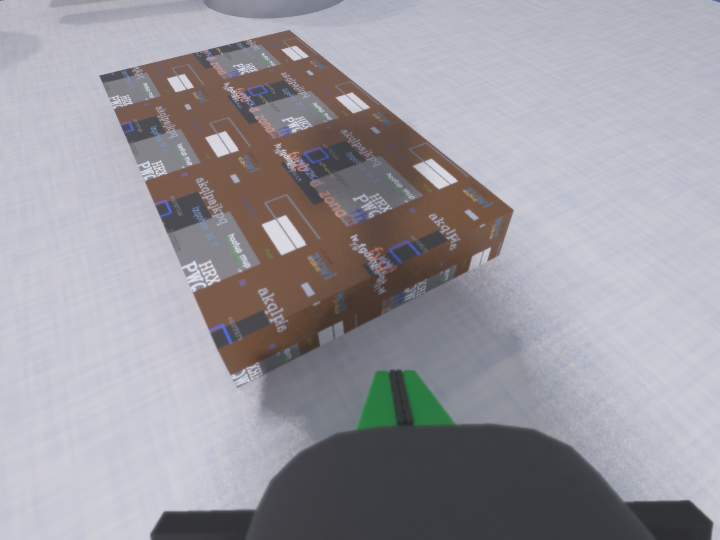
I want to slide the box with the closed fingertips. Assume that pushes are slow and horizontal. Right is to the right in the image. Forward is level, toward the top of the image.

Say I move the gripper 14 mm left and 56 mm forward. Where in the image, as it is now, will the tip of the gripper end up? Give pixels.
(353, 258)

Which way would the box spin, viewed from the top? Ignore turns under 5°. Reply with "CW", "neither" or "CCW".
neither

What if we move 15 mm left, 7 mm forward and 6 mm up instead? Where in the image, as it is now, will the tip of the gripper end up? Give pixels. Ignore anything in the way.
(347, 359)

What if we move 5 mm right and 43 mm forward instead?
(403, 284)

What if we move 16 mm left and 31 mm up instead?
(341, 336)
